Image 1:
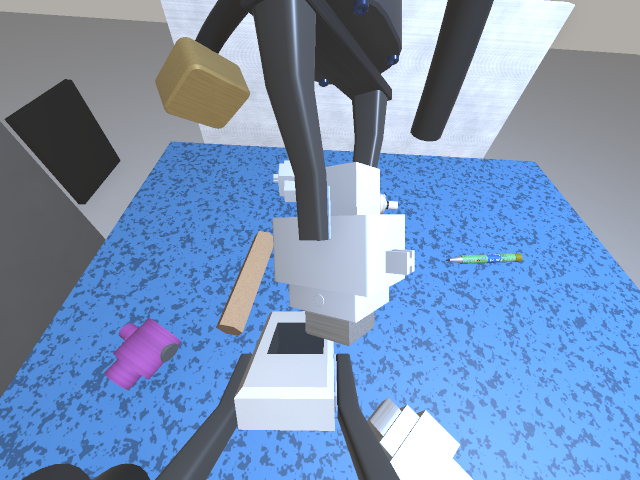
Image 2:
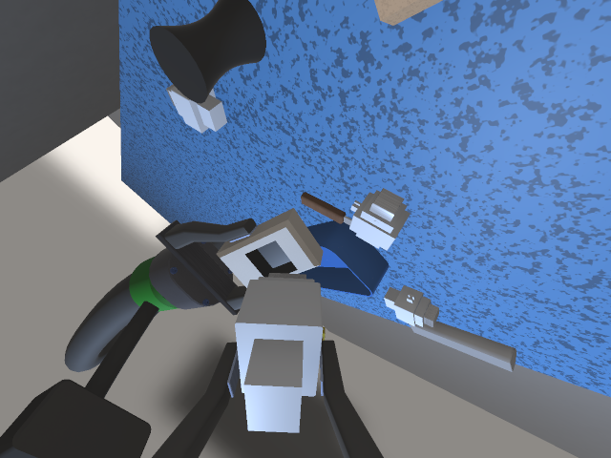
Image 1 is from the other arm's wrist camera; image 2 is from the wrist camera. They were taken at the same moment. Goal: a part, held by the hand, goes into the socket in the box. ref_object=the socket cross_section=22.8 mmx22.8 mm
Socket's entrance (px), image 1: (298, 336)
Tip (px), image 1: (340, 330)
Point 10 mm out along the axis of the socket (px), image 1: (297, 316)
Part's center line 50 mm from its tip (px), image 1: (338, 215)
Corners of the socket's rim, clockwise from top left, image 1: (277, 322), (324, 322), (323, 354), (266, 354)
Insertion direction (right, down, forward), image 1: [0.03, 0.96, 0.26]
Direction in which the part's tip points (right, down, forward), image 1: [0.02, 1.00, 0.08]
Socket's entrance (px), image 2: (271, 262)
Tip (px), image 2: (287, 287)
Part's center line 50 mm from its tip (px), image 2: (278, 363)
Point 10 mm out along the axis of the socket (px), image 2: (266, 273)
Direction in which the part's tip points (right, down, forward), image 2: [0.01, -0.45, 0.89]
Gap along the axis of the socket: 2.8 mm
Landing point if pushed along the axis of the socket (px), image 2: (288, 284)
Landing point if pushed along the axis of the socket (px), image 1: (340, 336)
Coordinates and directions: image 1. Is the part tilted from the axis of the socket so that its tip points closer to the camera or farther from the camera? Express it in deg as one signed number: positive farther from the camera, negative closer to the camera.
-11
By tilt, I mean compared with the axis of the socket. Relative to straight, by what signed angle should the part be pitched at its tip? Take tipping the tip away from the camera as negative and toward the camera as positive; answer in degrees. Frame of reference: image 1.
-11°
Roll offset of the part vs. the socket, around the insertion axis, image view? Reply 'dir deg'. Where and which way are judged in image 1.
cw 34
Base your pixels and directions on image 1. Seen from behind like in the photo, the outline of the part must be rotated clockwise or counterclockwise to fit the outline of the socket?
counterclockwise
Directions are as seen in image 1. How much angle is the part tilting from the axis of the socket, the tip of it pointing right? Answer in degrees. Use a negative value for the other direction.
-1
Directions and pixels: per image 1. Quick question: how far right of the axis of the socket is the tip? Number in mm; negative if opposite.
18.6
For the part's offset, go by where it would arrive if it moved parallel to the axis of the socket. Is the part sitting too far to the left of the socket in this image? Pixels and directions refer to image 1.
No
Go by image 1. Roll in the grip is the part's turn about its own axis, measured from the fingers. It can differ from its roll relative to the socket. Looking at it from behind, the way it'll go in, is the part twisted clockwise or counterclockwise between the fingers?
clockwise
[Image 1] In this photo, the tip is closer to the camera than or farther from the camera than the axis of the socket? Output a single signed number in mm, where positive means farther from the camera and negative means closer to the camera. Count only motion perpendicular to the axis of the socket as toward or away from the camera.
-1.2
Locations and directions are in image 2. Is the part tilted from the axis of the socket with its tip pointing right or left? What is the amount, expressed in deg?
Left, 7 deg
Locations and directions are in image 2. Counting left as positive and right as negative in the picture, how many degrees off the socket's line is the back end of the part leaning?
-7°
